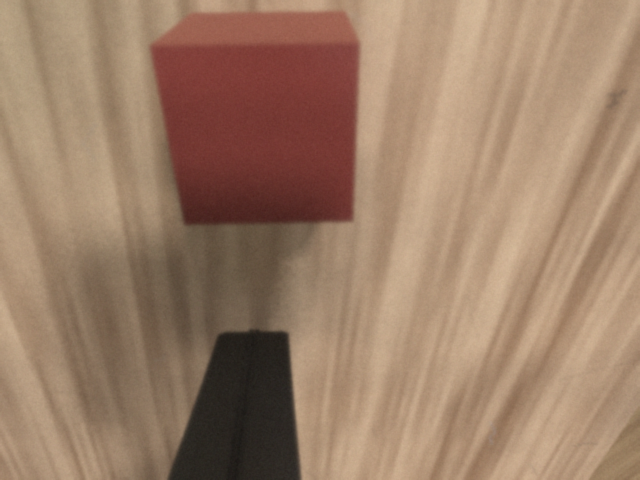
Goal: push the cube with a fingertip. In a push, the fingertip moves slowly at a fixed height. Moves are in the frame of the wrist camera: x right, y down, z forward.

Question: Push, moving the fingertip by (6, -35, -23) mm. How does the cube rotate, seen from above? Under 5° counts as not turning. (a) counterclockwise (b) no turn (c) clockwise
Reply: b
